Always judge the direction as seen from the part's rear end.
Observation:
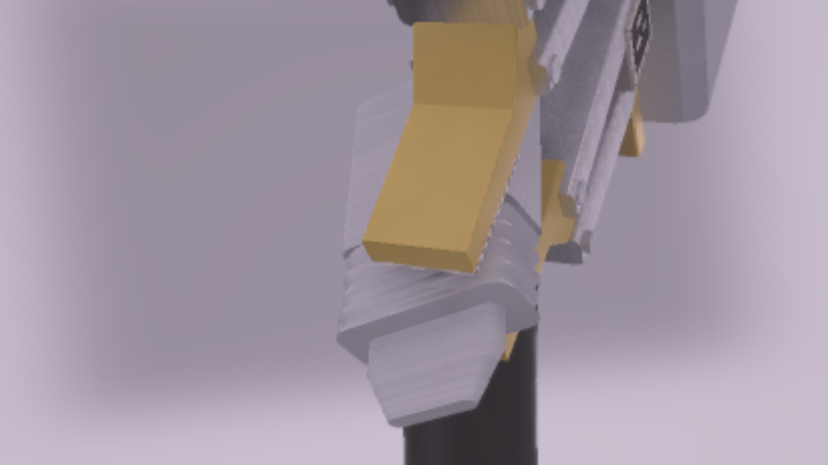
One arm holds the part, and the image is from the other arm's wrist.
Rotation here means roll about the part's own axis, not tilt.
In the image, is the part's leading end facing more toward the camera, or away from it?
toward
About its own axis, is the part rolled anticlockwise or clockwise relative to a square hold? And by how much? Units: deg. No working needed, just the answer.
18° clockwise
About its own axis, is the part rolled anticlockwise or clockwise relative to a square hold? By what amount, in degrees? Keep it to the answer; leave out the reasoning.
18° clockwise
